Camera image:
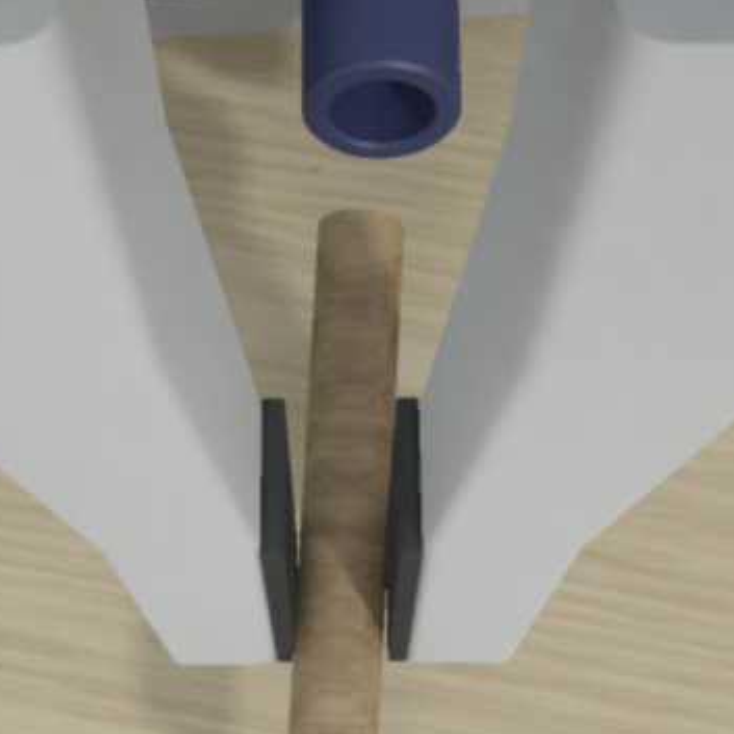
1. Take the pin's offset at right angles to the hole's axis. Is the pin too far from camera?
Yes
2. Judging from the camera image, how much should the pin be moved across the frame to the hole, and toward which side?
2.0 mm toward the right
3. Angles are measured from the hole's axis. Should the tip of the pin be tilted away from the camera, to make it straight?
Yes
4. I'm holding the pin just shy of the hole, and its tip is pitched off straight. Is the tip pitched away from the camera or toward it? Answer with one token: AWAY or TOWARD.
TOWARD
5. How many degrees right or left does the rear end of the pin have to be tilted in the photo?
3.7° right.
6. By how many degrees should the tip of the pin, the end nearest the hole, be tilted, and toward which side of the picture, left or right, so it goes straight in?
3.7° to the left
